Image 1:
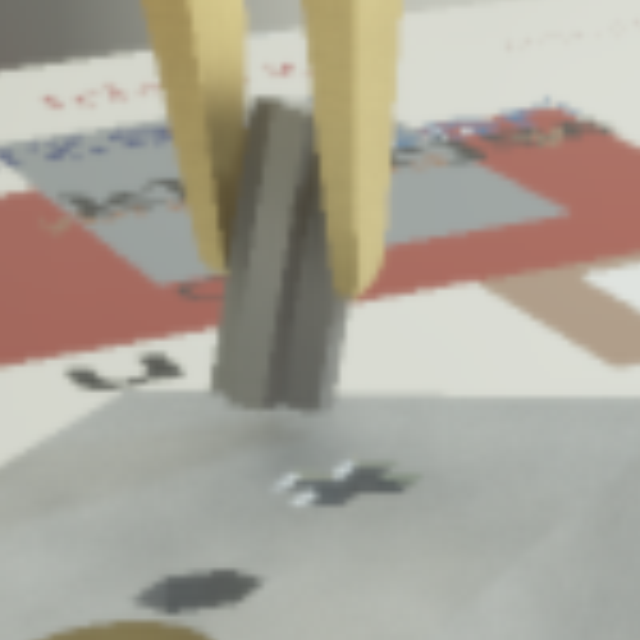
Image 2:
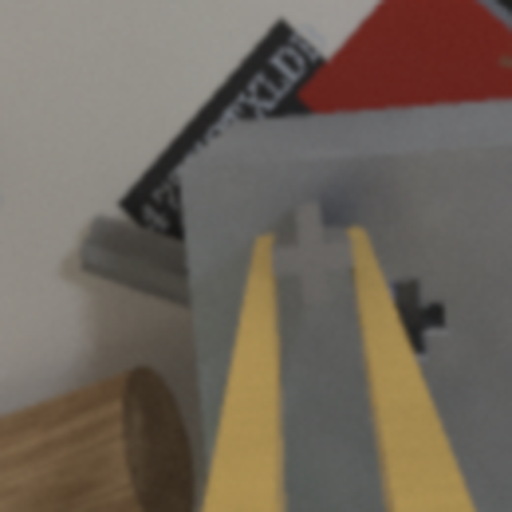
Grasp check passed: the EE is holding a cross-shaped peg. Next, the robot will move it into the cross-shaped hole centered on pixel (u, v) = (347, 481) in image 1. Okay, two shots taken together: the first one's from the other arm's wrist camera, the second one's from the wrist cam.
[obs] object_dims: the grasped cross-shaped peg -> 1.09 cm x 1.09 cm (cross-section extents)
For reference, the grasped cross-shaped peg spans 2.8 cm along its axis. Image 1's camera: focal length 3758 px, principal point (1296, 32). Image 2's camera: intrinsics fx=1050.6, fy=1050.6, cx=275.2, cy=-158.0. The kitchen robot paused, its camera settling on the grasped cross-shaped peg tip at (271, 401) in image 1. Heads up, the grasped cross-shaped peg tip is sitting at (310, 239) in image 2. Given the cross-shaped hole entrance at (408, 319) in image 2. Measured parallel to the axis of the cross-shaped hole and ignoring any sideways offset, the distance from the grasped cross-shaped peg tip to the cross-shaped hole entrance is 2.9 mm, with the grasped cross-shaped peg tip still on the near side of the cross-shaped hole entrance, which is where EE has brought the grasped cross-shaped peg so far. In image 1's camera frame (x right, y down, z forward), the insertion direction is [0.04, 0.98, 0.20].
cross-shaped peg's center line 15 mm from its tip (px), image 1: (295, 241)
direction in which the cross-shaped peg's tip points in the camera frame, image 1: [-0.16, 0.99, 0.05]
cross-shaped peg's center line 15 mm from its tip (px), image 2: (311, 249)
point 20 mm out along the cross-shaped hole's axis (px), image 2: (400, 372)
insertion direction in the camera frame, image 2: [0.18, 0.07, 0.98]
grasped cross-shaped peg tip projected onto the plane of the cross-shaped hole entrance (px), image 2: (313, 234)
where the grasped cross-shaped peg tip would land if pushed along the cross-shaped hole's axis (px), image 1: (274, 431)
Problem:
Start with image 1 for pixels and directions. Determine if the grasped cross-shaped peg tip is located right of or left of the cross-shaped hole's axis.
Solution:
left
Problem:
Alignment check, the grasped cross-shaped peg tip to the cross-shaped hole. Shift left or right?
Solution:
right
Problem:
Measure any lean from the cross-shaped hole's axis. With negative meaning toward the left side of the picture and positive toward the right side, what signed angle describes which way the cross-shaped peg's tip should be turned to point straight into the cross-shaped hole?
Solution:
+14°
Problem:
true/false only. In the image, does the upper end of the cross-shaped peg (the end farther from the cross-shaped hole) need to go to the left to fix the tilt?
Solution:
true
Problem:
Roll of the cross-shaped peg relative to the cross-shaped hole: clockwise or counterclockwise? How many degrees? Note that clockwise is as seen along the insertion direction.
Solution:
0 deg
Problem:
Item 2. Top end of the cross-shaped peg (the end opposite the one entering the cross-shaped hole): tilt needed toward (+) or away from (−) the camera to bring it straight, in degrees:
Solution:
5°
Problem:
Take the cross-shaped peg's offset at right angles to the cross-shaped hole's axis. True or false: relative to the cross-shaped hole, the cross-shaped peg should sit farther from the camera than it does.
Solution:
False
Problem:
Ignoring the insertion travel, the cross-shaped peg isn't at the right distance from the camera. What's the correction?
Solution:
Bring it closer to the camera.
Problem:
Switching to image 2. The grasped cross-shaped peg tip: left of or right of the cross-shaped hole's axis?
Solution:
left
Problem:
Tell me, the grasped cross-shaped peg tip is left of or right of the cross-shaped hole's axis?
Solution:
left
